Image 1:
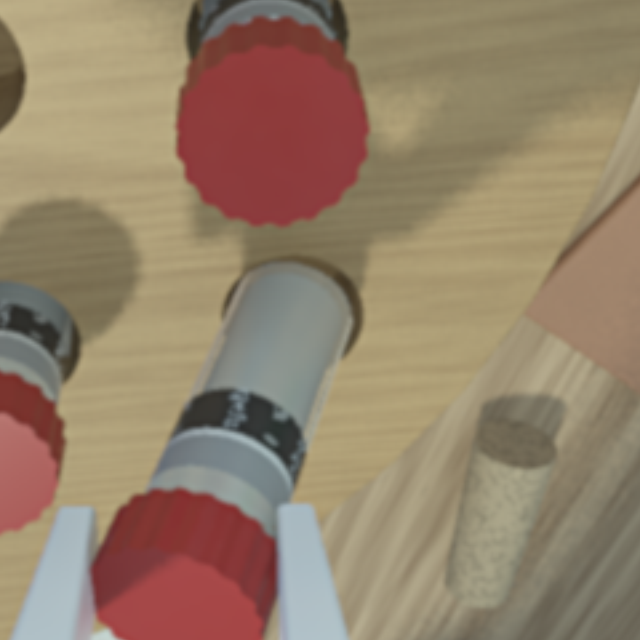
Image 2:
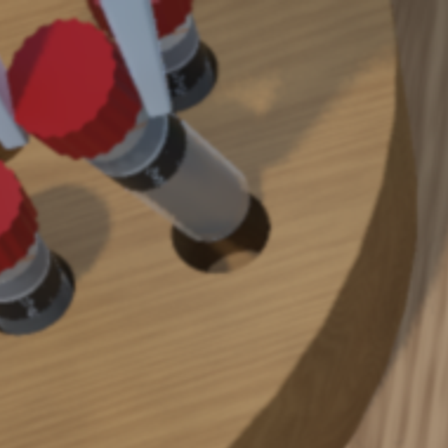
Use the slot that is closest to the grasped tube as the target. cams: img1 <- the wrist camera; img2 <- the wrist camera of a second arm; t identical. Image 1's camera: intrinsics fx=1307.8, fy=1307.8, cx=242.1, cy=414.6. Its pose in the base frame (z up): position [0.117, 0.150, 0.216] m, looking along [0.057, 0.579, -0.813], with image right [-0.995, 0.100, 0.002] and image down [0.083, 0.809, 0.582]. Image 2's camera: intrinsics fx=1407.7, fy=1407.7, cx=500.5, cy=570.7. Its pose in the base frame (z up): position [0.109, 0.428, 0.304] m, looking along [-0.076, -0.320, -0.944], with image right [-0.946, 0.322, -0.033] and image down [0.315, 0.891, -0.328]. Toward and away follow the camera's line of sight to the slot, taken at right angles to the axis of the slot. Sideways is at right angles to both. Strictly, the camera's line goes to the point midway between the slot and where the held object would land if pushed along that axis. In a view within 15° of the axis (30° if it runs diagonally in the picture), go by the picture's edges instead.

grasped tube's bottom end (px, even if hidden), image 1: (294, 306)
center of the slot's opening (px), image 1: (292, 318)
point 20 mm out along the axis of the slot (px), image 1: (297, 395)
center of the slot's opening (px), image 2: (220, 230)
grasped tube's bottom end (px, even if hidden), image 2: (213, 203)
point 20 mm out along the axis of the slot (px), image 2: (198, 173)
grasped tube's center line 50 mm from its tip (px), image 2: (81, 95)
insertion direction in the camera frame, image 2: [0.03, 0.33, 0.94]
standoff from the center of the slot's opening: 0.0037 m
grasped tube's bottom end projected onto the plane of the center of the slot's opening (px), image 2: (217, 213)
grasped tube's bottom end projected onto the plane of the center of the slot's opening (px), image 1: (293, 293)
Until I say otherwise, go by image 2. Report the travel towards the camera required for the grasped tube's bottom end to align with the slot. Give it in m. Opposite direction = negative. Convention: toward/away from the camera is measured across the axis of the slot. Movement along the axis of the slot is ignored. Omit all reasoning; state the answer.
+0.0041
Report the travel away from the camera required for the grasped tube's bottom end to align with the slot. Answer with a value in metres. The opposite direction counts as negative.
-0.0041
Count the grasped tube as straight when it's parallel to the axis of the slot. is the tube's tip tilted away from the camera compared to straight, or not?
yes
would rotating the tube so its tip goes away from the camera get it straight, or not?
no
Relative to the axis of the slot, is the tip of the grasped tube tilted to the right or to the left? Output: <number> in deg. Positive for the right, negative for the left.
+17
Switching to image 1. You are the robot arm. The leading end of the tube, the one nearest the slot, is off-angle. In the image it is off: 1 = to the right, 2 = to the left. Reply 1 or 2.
1
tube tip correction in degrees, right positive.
-16
